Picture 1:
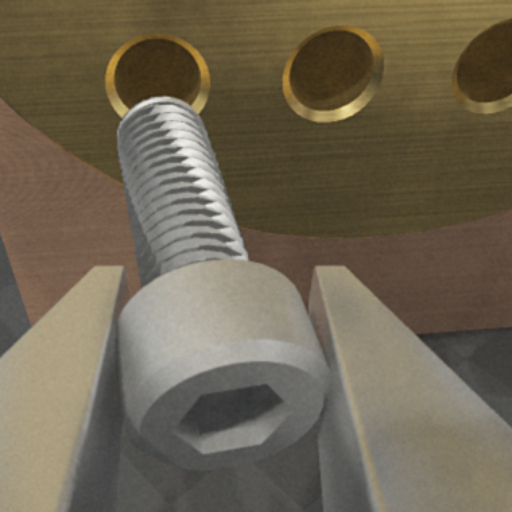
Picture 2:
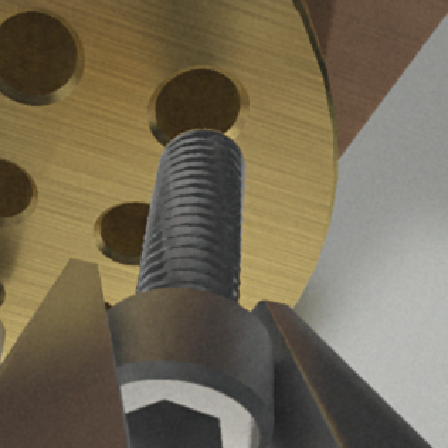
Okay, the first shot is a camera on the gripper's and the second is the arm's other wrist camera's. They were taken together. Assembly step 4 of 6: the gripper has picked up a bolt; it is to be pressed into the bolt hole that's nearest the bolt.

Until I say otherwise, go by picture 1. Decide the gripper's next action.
Swing the bolt's back end 5.9° left, pivoting on its tip. Then slide it straight in.
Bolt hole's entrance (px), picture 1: (158, 85)
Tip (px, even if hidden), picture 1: (160, 135)
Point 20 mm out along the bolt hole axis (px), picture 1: (161, 130)
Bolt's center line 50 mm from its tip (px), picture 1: (201, 294)
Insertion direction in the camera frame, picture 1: [-0.10, -0.74, 0.66]
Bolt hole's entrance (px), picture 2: (197, 112)
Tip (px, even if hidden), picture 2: (201, 164)
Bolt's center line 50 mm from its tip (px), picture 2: (184, 318)
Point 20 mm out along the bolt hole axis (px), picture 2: (200, 159)
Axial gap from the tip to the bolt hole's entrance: 0.0220 m
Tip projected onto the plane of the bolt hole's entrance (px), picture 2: (198, 113)
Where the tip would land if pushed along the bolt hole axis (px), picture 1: (157, 85)
